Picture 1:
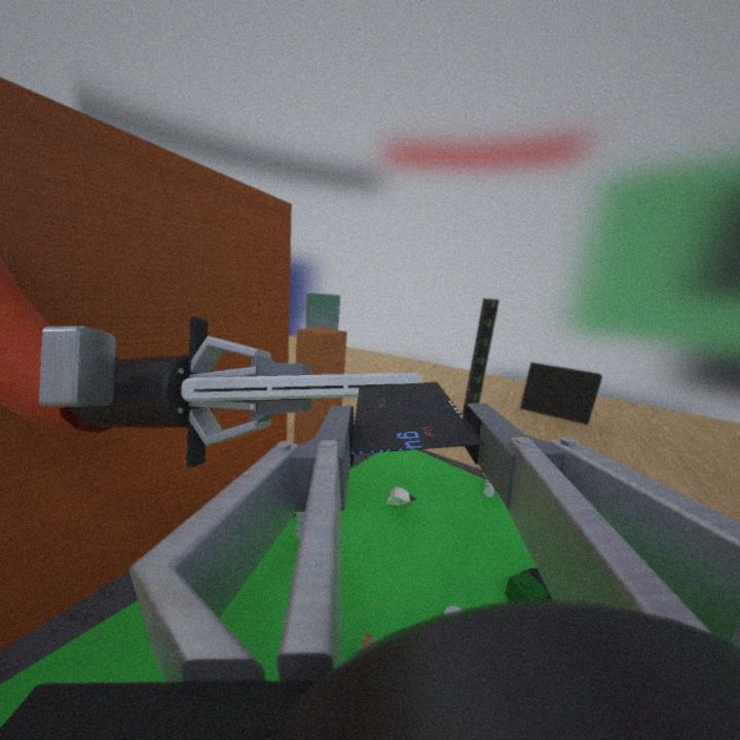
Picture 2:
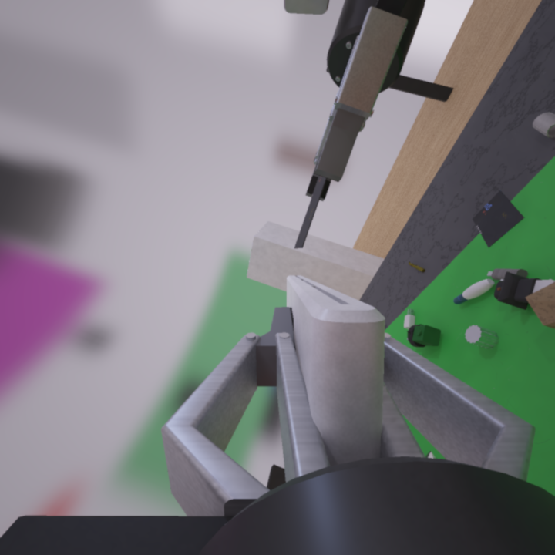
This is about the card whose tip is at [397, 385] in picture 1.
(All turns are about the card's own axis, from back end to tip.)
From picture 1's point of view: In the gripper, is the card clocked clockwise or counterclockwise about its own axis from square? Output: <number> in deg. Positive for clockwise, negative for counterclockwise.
-4

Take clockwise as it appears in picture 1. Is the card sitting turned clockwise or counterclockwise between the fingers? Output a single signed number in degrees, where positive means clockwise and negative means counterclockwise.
-4

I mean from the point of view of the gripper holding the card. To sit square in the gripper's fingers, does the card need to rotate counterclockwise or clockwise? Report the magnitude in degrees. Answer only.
clockwise, 4 degrees

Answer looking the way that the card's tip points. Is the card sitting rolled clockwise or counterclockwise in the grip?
counterclockwise
